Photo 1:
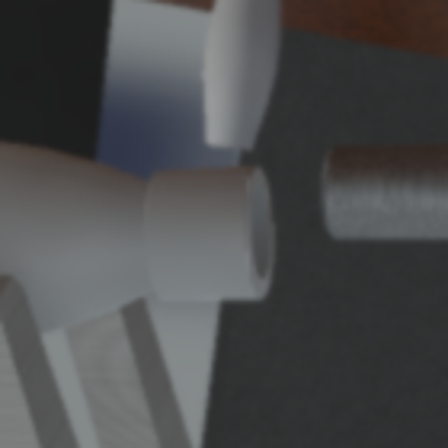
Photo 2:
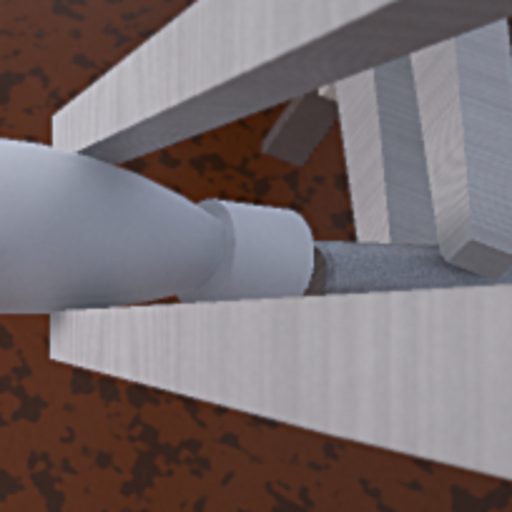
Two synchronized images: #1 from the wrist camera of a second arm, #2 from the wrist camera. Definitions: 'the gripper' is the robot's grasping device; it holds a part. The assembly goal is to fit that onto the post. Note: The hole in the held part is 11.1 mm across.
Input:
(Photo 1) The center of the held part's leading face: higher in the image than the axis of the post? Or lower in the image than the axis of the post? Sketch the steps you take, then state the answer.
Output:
Leading end at (261, 232), post at (329, 191)
Gap along the axis ≈ 8.6 mm
Pushed straight on, it lands at (332, 233)
Its miss has a component of 41.1 px down in the image
Scale that way ≈ 8.8 px/mm
Offset = 41.1 / 8.8 = 4.7 mm
Answer: lower

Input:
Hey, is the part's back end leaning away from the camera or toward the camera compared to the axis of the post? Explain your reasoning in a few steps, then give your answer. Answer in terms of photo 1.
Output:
Leading end at (261, 232)
30 mm back along its center line: (22, 241)
If it were straight, that would be at (30, 230)
The difference has a component of 8.1 px toward the camera
At about 3.78 px/mm, that's 8.1 / 3.78 = 2.1 mm
Its back end leans asin(2.1 / 30) = 4° that way, so its leading end points away from the camera
Answer: toward

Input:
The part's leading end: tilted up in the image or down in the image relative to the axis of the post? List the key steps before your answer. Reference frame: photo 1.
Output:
Leading end at (261, 232)
30 mm back along its center line: (22, 241)
If it were straight, that would be at (30, 230)
The difference has a component of 10.8 px down in the image
At about 8.07 px/mm, that's 10.8 / 8.07 = 1.3 mm
Its back end leans asin(1.3 / 30) = 2° that way, so its leading end points up in the image
Answer: up

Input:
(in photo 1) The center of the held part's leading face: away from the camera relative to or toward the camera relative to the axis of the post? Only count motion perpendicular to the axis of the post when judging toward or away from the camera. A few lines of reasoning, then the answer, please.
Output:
Photo 1: leading end at (261, 232), post at (329, 191)
Photo 2: leading end at (277, 264), post at (306, 274)
Let g be the gap along the axis, d the offset away from photo 1's camera, and s the offset downward in photo 1
s ≈ 4.7 mm
In photo 1 it looks 8.0 mm out along the axis: 0.98 g - 0.21 d = 8.0
In photo 2 it looks -1.4 mm across the axis (down is positive): 0.79 d - 0.61 s = -1.4
Solving: g = 8.6 mm, d = 1.9 mm
Answer: away

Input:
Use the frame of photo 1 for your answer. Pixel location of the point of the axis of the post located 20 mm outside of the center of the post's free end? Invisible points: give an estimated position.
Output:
(164, 192)

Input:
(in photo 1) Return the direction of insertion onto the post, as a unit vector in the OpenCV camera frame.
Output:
[0.96, 0.03, -0.29]

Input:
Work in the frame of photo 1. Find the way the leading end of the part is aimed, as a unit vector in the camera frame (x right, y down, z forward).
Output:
[0.97, -0.02, -0.22]

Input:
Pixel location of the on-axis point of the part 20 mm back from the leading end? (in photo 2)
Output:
(149, 248)

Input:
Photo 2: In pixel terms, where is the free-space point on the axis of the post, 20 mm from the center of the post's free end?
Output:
(185, 271)

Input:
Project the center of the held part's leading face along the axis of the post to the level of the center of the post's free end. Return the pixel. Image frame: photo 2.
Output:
(330, 265)
